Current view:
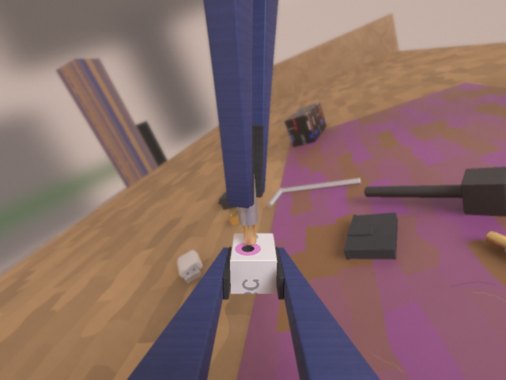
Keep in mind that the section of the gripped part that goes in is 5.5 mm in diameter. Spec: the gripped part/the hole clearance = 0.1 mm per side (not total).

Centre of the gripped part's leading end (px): (250,243)
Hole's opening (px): (247,248)
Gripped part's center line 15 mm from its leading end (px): (247,212)
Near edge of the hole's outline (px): (247,252)
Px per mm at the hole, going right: 2.3
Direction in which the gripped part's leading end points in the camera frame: [0.08, 0.94, 0.34]
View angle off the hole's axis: 60.1°

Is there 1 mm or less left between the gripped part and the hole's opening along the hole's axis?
Yes
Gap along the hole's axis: 0.7 mm
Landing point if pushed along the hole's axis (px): (250,244)

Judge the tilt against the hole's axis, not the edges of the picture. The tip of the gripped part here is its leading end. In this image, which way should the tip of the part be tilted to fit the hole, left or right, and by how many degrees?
Left, 4.9 degrees

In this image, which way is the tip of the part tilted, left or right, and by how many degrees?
Right, 4.9 degrees

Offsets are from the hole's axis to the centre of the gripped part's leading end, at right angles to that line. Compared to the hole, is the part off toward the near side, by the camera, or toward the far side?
Toward the far side, 3.5 mm.
